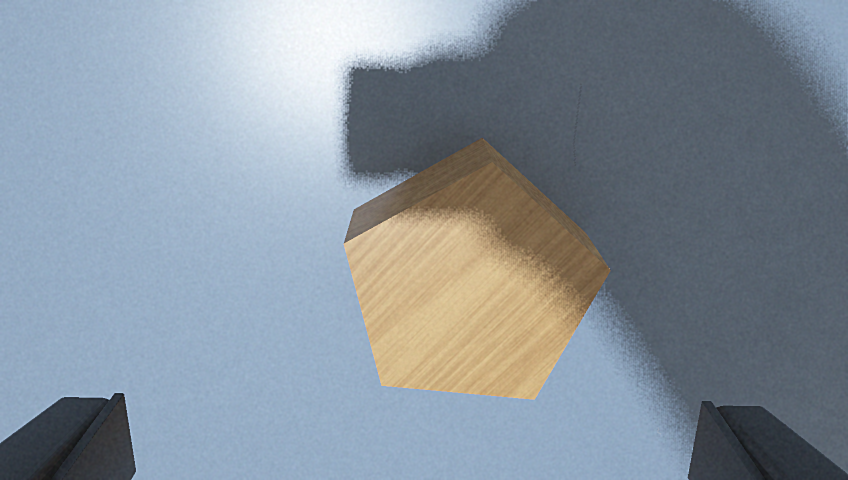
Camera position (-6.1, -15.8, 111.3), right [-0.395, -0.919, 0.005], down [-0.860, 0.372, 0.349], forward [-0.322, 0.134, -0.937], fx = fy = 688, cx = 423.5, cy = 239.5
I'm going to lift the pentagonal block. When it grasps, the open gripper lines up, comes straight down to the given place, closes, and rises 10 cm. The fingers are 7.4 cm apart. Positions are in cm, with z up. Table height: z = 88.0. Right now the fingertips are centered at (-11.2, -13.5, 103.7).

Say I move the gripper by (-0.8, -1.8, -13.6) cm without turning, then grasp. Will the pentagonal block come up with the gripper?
No

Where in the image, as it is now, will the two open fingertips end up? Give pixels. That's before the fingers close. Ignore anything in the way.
(362, 169) and (595, 173)

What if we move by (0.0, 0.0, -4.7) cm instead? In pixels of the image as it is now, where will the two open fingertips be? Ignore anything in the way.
(226, 285) and (604, 290)

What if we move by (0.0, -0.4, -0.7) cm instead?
(178, 390) and (704, 397)
